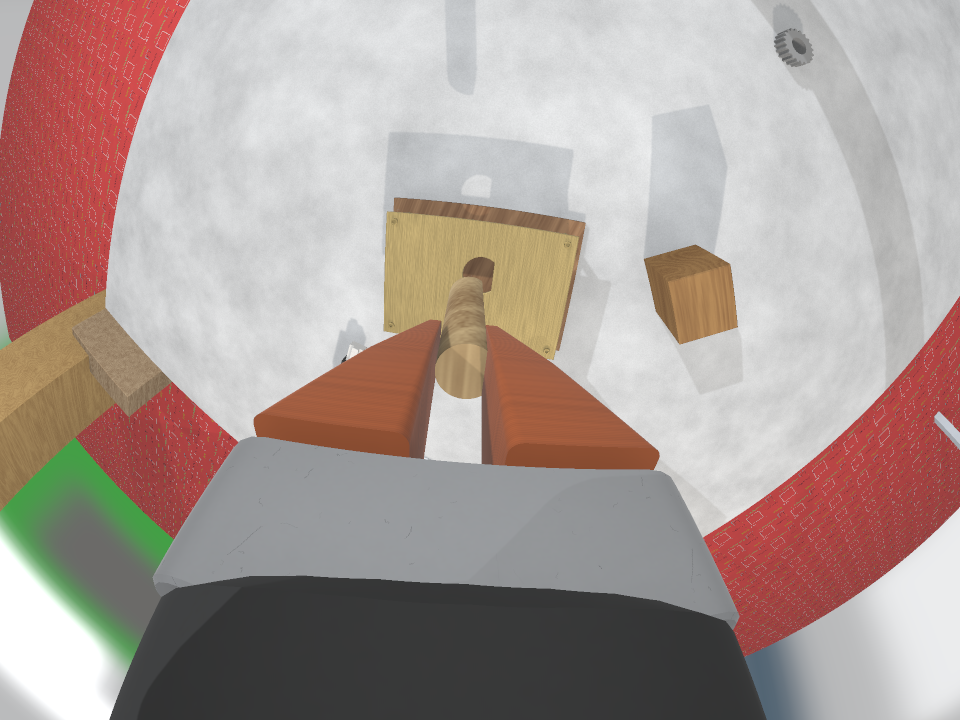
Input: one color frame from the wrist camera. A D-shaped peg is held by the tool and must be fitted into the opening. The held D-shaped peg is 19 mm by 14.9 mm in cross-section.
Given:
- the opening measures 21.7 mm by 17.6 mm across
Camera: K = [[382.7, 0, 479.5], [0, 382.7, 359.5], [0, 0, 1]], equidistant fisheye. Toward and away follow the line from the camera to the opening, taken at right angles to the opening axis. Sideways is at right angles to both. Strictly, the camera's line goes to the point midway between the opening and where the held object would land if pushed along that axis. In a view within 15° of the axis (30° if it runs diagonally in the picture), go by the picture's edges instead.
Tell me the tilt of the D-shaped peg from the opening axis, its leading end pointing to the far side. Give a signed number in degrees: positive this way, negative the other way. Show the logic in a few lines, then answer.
Leading end at (469, 295)
50 mm back along its center line: (467, 337)
If it were straight, that would be at (444, 339)
The difference has a component of 11.1 px to the near side
At about 2.46 px/mm, that's 11.1 / 2.46 = 4.5 mm
Its back end leans asin(4.5 / 50) = 5° that way, so its leading end points to the far side
=> 5

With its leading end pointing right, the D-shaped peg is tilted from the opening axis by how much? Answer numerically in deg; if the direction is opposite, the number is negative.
-8
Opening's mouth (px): (481, 275)
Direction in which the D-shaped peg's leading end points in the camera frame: [-0.02, -0.46, 0.89]
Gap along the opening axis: 37.9 mm
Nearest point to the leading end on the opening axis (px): (469, 296)
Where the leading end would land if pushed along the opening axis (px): (480, 275)
